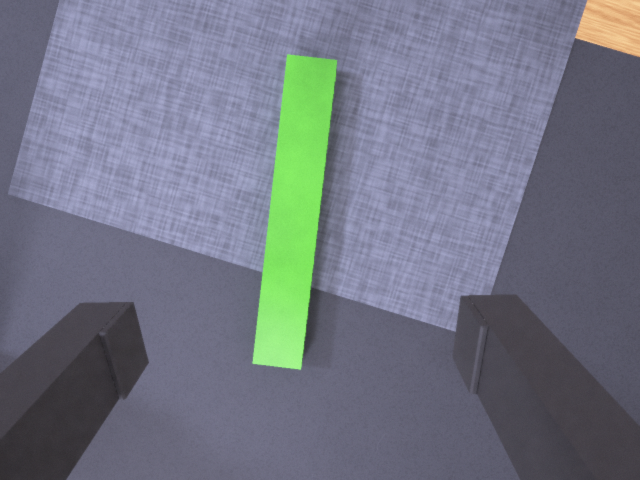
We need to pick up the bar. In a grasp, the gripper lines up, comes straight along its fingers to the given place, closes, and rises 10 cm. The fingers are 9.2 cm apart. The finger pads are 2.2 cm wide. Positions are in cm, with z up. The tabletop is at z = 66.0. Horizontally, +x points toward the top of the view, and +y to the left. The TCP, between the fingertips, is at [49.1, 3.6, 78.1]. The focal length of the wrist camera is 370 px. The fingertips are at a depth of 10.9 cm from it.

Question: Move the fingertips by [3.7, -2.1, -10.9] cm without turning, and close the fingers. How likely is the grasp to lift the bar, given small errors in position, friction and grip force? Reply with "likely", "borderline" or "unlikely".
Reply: borderline

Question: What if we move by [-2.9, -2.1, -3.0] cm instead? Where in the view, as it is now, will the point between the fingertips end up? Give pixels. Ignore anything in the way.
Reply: [360, 385]

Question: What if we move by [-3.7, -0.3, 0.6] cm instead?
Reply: [306, 466]
